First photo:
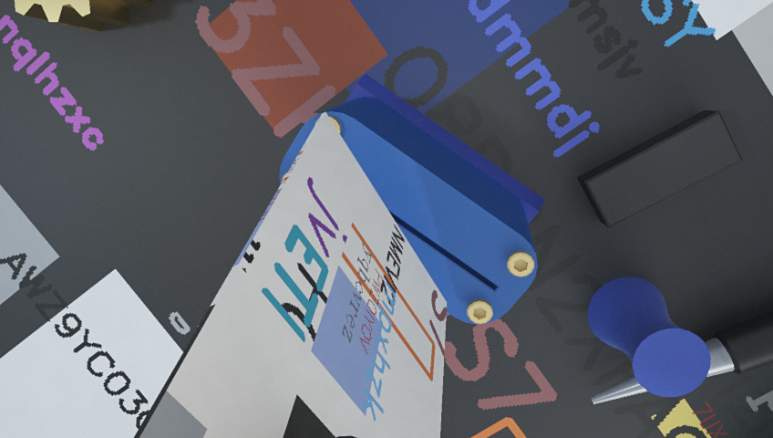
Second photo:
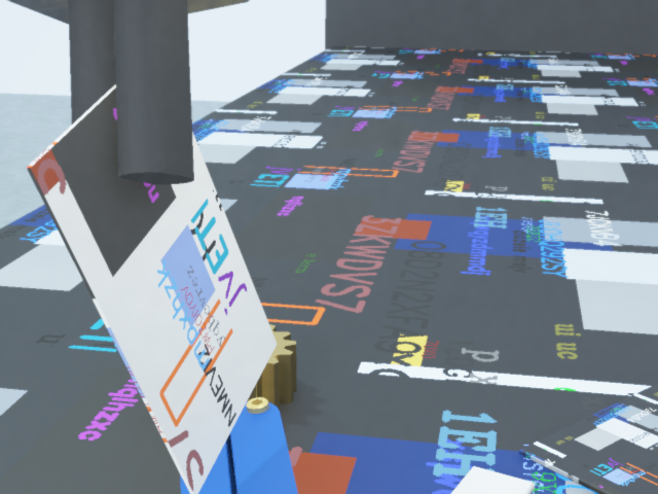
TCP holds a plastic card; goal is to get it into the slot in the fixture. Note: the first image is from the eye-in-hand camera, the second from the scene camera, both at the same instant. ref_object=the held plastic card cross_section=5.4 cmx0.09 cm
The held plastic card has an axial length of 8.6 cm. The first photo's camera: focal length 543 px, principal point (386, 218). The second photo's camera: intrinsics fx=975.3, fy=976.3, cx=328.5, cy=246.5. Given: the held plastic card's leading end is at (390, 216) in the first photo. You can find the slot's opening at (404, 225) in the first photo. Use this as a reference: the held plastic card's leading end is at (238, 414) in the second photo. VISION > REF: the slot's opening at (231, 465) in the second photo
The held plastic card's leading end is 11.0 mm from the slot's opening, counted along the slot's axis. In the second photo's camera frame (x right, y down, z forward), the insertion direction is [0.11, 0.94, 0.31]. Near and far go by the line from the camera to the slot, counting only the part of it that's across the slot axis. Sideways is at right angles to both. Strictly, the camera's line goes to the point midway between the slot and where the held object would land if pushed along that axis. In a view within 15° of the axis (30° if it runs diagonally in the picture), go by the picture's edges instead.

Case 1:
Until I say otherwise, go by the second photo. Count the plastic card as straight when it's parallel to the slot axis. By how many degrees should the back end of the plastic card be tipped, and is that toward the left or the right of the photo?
12°, toward the right.
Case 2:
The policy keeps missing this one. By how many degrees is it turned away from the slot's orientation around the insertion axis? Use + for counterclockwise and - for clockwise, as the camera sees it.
-29°
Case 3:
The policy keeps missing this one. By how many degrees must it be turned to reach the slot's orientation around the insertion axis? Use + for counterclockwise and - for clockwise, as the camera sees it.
29°
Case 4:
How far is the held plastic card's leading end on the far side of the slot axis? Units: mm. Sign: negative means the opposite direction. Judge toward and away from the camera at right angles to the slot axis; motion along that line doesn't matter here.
4.3
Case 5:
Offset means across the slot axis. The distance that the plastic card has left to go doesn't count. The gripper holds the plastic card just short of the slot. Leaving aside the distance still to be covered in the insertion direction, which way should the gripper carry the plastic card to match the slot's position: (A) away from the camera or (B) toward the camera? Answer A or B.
B
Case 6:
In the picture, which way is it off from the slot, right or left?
right
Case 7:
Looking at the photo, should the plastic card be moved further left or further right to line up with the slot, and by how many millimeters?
Further left, 3.7 mm
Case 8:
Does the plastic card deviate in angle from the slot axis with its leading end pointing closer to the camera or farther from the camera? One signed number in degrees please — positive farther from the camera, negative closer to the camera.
10
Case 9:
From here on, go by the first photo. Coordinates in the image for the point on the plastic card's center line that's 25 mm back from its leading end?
(373, 291)
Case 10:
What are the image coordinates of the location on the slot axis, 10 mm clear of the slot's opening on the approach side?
(398, 239)
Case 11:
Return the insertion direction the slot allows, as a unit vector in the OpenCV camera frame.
[0.17, -0.30, 0.94]
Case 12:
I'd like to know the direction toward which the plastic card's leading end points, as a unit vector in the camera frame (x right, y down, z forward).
[0.13, -0.55, 0.83]
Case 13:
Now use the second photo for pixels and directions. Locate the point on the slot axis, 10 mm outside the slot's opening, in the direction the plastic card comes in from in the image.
(225, 429)
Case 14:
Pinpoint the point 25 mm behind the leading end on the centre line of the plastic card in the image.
(203, 335)
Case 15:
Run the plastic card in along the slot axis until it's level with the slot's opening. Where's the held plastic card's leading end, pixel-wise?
(244, 454)
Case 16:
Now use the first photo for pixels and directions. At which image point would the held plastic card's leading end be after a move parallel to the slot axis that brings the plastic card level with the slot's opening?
(397, 203)
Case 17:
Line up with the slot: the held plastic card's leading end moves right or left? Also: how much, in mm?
3.7 mm right
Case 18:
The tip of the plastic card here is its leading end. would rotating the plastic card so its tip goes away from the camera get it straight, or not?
yes
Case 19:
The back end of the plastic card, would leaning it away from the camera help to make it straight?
No
